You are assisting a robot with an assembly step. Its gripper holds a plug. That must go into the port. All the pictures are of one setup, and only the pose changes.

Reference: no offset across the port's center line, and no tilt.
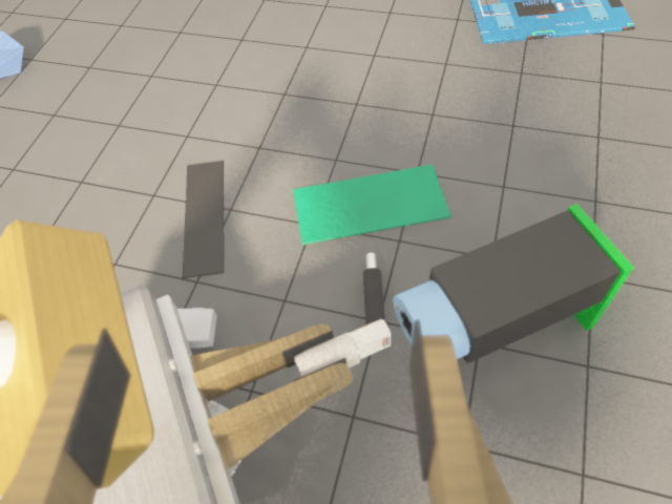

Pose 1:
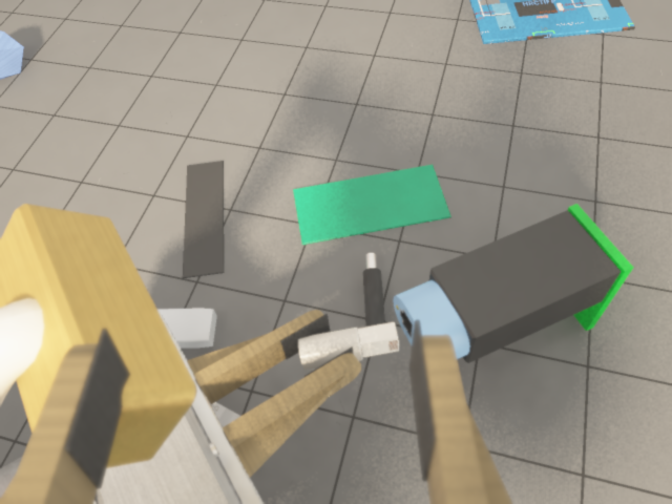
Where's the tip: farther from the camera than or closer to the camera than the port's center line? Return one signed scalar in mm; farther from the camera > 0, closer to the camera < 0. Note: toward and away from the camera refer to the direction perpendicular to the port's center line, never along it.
-5.2

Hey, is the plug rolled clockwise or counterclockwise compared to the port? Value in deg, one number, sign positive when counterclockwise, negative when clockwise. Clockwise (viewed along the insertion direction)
3.2
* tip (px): [397, 336]
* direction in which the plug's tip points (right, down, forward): [0.98, -0.19, -0.03]
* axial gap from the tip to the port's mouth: 7.3 mm

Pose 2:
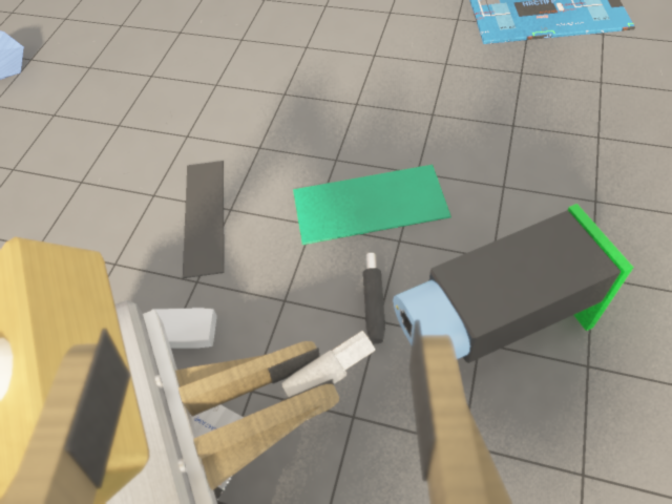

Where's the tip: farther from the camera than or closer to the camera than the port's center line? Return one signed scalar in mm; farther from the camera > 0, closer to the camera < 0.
1.8

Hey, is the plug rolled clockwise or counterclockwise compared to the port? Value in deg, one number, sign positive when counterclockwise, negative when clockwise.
-25.5
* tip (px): [370, 342]
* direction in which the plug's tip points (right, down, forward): [0.84, -0.53, 0.07]
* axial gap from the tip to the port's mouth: 17.0 mm

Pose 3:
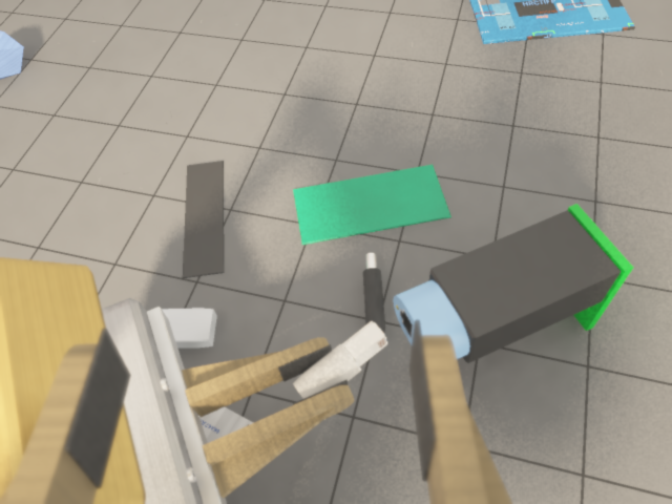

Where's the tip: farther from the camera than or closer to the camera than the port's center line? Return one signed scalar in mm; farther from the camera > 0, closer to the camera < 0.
-9.0

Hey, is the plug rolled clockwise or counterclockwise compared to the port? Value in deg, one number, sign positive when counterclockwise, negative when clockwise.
-2.5
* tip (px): [381, 333]
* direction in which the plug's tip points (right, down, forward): [0.79, -0.60, 0.14]
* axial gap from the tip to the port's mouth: 13.3 mm

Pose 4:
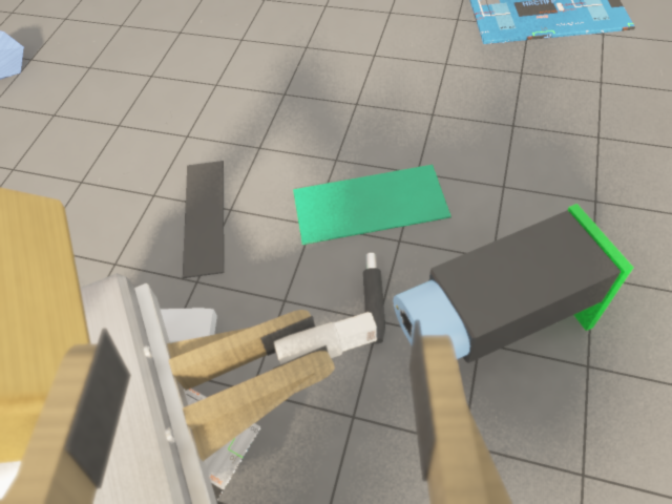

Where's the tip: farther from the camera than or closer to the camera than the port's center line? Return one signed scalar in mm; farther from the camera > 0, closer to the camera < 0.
-8.7

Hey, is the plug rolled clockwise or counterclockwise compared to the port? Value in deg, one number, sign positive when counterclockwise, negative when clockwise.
0.1
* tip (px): [373, 326]
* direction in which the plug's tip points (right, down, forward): [0.95, -0.28, 0.11]
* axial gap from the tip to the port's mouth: 14.9 mm

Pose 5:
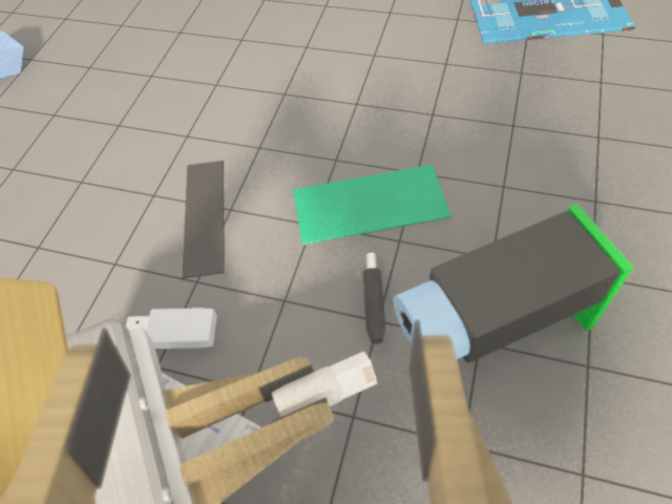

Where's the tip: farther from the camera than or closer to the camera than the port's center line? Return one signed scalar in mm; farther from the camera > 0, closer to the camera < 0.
-7.1

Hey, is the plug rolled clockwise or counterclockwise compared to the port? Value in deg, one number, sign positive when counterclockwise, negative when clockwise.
30.0
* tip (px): [370, 367]
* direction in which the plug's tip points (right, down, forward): [0.91, -0.37, 0.17]
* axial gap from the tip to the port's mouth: 22.2 mm

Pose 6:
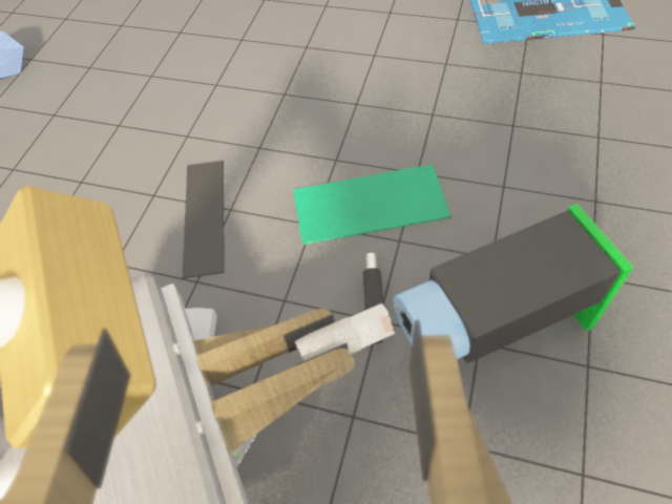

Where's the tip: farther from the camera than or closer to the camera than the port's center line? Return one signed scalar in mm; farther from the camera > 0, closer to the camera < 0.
2.2

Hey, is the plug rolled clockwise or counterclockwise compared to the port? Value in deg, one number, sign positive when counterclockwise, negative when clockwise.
34.1
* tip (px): [388, 318]
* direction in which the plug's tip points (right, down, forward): [0.91, -0.37, 0.17]
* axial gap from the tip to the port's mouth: 6.1 mm

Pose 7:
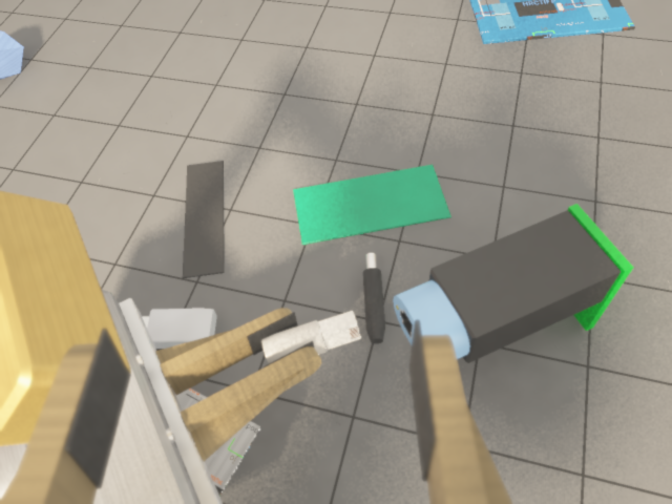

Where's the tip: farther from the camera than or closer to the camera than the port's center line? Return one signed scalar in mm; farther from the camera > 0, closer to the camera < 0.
3.0

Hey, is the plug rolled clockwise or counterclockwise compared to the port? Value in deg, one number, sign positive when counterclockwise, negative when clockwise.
8.6
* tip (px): [356, 324]
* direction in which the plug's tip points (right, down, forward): [0.95, -0.30, 0.05]
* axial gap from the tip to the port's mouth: 18.9 mm
